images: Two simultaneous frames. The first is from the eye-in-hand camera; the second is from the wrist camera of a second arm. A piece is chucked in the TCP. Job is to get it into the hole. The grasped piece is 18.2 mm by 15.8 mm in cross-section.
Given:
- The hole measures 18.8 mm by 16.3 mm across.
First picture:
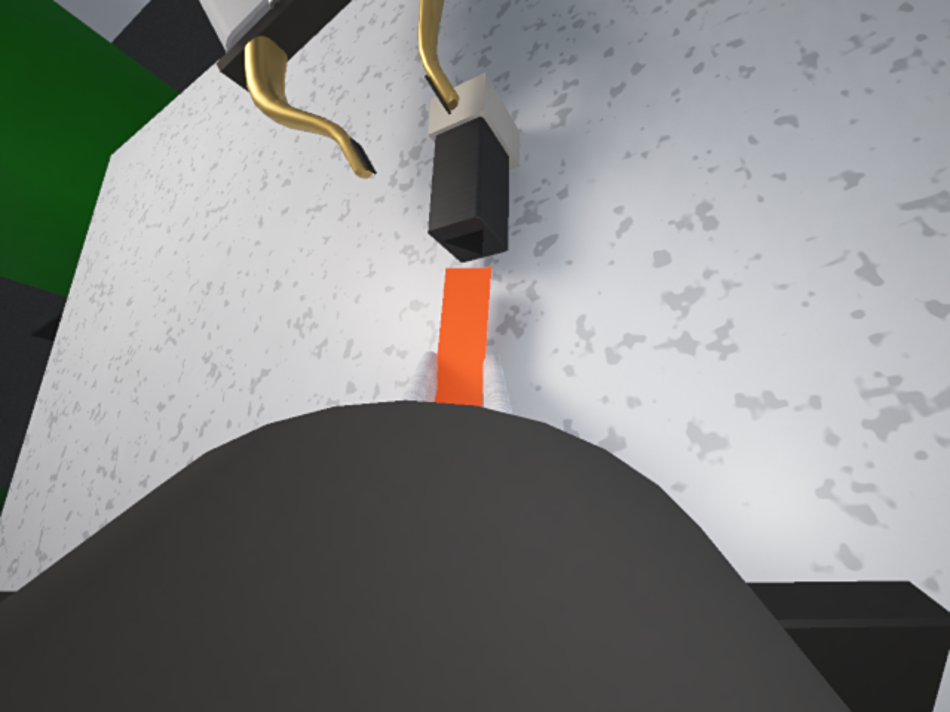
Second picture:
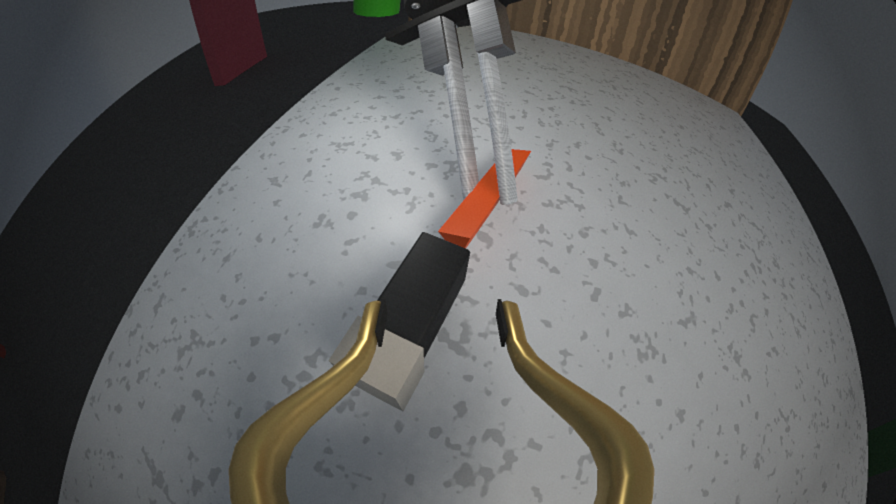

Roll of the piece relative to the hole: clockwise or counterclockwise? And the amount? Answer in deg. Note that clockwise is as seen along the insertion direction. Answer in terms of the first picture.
Clockwise, 18°
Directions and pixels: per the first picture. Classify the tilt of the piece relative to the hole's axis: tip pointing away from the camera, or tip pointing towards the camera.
Towards
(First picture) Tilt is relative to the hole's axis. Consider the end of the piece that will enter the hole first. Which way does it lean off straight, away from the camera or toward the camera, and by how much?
Toward the camera, 5°
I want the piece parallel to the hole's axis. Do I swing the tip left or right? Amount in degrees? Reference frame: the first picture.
Left, 2°
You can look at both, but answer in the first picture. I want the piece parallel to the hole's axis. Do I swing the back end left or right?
Right
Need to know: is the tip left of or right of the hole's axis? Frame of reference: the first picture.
Right
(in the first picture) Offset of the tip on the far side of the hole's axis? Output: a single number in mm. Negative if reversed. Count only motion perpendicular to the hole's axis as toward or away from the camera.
3
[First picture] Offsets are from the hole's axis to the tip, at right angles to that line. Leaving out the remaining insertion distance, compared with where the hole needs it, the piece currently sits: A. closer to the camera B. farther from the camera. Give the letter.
B
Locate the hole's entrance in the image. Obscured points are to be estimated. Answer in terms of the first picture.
(469, 242)
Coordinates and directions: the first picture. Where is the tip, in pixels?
(471, 273)
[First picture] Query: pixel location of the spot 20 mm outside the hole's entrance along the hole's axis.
(467, 287)
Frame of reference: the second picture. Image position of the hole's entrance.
(444, 257)
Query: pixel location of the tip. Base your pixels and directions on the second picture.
(455, 242)
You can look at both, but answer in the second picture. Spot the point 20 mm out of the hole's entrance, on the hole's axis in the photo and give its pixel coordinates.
(461, 228)
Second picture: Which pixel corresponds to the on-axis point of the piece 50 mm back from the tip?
(495, 189)
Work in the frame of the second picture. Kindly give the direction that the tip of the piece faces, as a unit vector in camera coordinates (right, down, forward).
[-0.50, 0.65, -0.57]
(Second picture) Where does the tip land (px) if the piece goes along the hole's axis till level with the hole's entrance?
(444, 261)
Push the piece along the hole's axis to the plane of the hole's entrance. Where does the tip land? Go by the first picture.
(472, 246)
